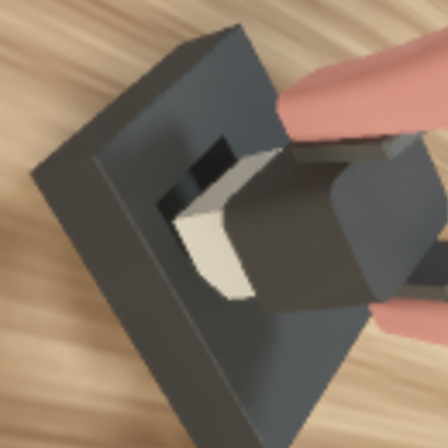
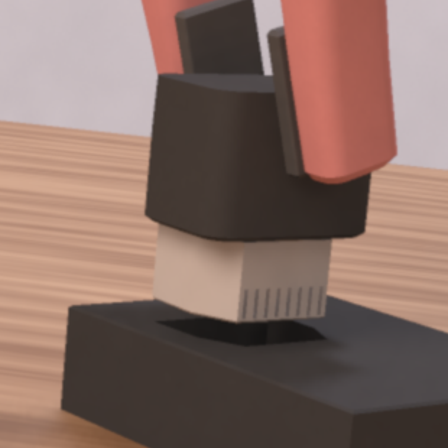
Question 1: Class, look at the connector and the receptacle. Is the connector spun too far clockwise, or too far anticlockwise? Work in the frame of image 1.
clockwise
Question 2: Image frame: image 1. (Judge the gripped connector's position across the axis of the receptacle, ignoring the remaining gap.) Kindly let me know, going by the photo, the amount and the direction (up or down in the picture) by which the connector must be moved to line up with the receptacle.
Up, 3.4 mm
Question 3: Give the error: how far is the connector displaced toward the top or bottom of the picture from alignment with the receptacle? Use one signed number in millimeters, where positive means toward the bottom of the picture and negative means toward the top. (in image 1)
+3.4 mm
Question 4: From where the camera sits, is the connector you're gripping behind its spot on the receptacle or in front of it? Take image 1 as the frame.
In front
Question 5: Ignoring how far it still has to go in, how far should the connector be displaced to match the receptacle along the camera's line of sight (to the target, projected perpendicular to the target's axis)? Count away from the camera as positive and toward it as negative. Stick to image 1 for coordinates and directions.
+1.4 mm
